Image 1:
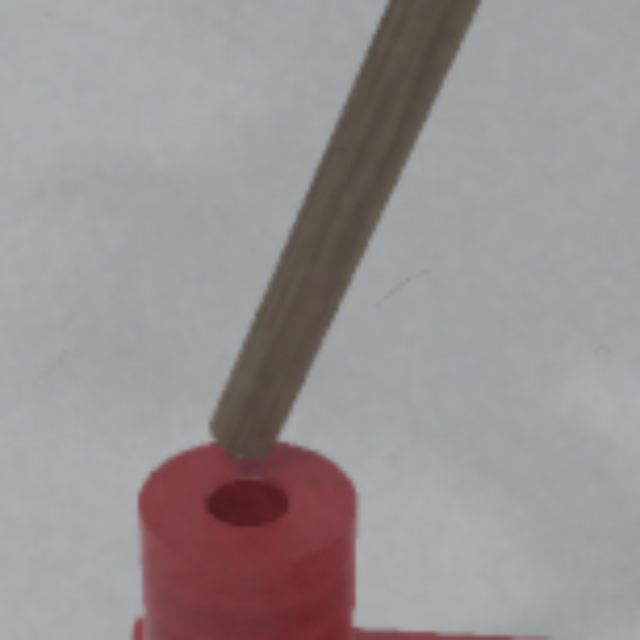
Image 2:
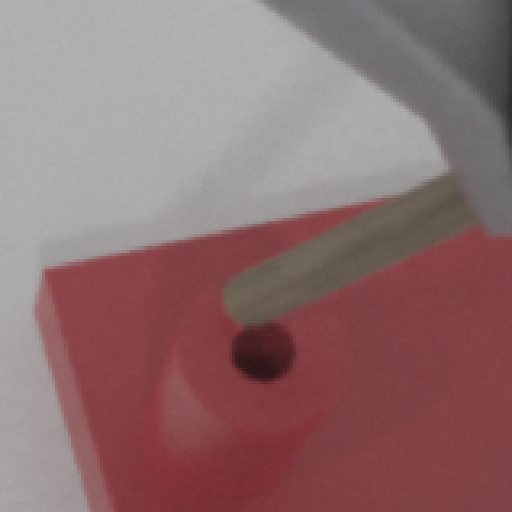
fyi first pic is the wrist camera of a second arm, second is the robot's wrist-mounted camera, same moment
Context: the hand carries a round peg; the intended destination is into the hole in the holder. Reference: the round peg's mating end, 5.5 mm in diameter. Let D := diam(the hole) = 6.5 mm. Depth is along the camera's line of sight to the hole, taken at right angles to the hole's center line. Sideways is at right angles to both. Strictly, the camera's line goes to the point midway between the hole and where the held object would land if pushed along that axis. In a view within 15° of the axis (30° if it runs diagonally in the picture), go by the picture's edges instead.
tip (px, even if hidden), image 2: x=243, y=302
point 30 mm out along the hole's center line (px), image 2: x=319, y=246
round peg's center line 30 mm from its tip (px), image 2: x=413, y=221
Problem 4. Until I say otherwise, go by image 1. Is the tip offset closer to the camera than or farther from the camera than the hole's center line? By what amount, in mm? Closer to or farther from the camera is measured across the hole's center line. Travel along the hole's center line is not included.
farther, 5 mm
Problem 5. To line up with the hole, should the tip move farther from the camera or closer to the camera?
closer
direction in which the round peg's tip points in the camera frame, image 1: [-0.32, 0.61, 0.73]
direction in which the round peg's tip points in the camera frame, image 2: [-0.67, 0.26, 0.70]
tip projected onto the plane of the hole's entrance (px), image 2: x=240, y=309
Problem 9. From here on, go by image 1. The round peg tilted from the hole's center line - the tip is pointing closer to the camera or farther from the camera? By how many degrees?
farther, 11 degrees
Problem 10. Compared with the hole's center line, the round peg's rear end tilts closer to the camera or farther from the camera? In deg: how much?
closer, 11 degrees
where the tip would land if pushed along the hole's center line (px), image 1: x=239, y=464
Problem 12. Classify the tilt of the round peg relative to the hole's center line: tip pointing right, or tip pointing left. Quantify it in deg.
left, 19 degrees
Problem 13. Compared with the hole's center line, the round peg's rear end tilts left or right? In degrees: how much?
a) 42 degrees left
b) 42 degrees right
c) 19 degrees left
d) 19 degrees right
d
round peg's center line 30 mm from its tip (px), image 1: x=374, y=136
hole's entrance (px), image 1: x=247, y=499
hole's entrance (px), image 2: x=264, y=350
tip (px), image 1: x=239, y=440
